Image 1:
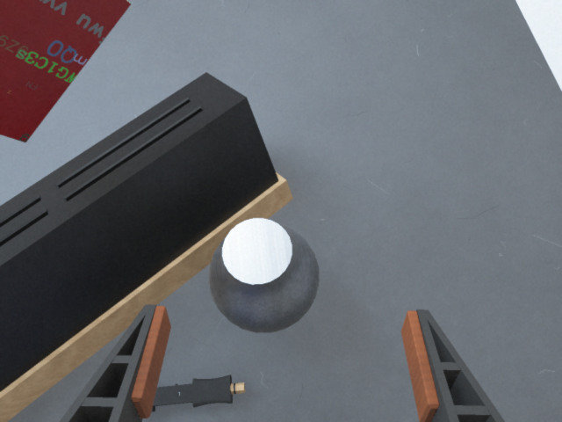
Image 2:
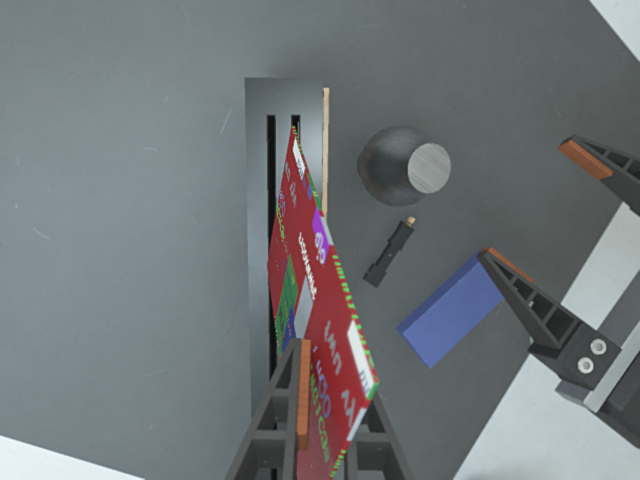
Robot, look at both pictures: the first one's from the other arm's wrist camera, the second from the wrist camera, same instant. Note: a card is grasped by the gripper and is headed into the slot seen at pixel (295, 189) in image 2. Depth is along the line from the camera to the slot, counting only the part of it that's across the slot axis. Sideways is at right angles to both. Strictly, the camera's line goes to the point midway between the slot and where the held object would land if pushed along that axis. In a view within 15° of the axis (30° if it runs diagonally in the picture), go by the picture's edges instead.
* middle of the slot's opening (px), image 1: x=136, y=151
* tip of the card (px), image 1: x=76, y=75
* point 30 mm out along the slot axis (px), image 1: x=86, y=78
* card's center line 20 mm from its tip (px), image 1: x=10, y=42
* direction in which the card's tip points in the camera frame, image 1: [0.46, 0.17, 0.87]
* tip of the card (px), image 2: x=278, y=203
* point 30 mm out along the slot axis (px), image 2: x=289, y=197
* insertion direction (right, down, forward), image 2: [0.02, -0.20, 0.98]
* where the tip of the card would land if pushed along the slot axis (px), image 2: x=286, y=194
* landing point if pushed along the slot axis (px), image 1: x=128, y=150
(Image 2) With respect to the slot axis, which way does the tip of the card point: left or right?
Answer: left
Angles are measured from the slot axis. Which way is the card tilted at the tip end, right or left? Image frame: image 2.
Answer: Left
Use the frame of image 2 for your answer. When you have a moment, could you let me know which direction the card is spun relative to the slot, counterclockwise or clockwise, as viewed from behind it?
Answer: Clockwise
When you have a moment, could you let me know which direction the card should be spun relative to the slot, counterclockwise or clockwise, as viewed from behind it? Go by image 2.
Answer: Counterclockwise
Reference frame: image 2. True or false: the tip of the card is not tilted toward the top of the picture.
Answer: False
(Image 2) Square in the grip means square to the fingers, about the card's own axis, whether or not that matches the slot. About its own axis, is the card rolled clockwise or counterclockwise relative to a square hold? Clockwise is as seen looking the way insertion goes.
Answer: clockwise
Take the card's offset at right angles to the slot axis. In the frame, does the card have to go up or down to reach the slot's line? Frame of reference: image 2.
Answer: It has to go up in the frame.
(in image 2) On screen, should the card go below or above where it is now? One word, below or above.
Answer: above
